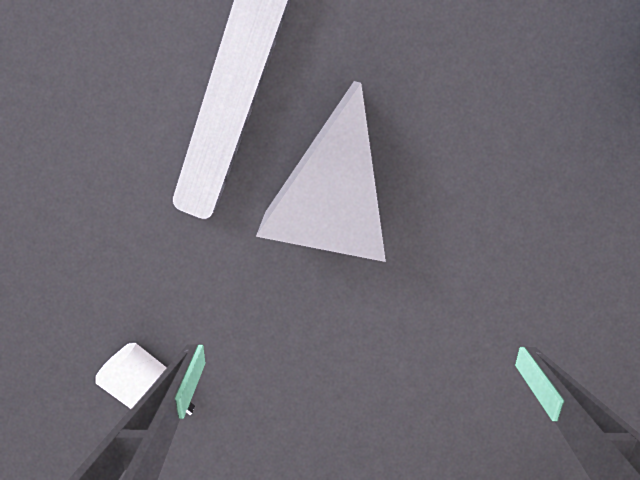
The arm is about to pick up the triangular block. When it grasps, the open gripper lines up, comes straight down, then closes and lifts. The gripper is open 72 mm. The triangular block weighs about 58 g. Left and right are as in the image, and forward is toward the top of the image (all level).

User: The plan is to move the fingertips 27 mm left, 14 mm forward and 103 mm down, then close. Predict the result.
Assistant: A finger hits the triangular block on the way in.

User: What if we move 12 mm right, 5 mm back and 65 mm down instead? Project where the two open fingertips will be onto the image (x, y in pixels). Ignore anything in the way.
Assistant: (281, 253) and (469, 255)

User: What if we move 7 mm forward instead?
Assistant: (200, 327) and (523, 330)

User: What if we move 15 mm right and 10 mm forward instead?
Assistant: (269, 318) and (594, 320)

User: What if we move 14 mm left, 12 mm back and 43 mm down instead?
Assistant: (202, 300) and (413, 302)
